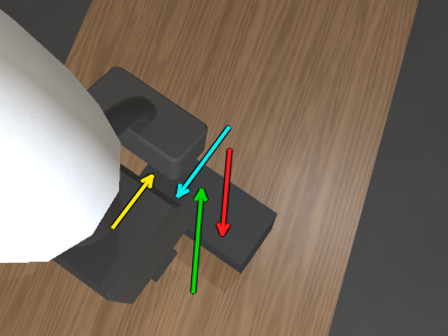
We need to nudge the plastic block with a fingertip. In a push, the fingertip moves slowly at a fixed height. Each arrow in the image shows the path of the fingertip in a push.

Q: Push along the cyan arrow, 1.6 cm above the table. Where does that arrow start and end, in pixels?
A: From (228, 127) to (178, 195)

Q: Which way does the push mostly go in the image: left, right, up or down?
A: down

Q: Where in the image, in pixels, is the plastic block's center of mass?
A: (206, 210)

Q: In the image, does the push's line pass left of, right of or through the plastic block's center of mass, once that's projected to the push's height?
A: Left of it

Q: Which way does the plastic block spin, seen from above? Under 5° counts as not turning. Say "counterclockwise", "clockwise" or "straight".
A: counterclockwise
